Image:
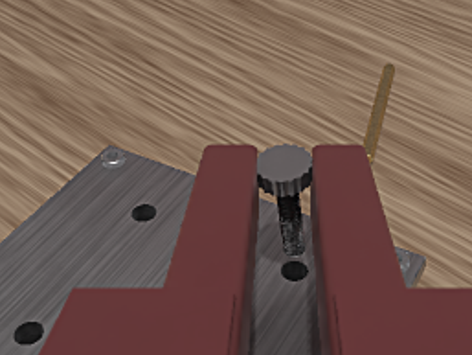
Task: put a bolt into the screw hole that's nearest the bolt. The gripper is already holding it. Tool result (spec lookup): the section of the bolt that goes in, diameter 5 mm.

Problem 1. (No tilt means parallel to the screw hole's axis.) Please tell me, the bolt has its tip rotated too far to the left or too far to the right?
Too far to the right.
